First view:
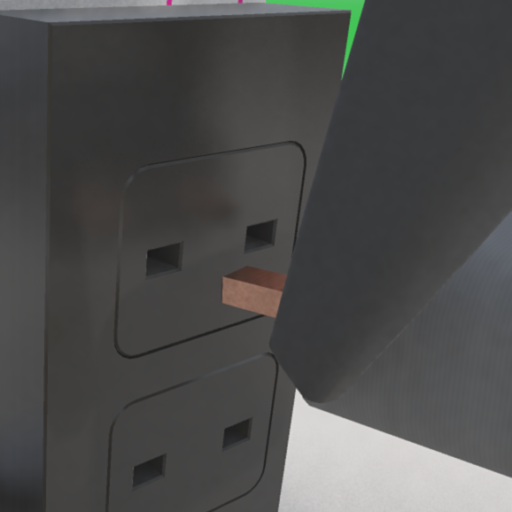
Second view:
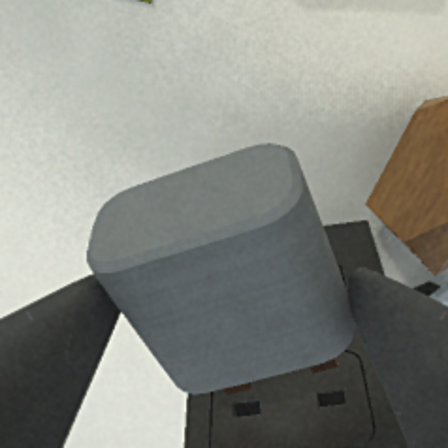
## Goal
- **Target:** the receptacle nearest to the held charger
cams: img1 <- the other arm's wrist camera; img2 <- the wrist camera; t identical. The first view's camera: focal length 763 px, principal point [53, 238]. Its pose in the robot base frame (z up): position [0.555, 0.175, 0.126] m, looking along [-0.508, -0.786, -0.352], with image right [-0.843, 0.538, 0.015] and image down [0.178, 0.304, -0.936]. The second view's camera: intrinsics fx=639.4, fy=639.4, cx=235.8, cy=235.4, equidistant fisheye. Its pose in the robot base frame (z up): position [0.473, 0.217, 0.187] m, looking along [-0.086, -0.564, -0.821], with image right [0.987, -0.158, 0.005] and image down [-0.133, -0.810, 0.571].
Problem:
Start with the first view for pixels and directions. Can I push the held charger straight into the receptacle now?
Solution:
No. Swing the held charger's rear end 10° down in the image and 8° toward the camera, pivoting on its leading end. Move the held charger 1.2 mm down in the image. Then guide it straight in.

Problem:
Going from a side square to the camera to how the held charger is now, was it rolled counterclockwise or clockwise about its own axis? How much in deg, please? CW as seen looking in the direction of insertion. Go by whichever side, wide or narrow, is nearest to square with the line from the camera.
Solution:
counterclockwise, 21°
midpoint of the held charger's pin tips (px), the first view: [271, 264]
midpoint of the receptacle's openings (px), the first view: [214, 247]
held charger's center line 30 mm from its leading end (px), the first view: [479, 311]
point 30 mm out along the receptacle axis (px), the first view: [368, 316]
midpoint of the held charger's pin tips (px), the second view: [281, 376]
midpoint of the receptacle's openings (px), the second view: [289, 403]
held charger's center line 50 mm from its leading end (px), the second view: [201, 228]
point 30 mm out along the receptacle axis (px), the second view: [275, 318]
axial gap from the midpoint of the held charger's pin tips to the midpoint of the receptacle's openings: 11.6 mm
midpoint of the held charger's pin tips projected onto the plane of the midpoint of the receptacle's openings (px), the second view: [286, 406]
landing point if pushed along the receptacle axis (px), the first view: [218, 241]
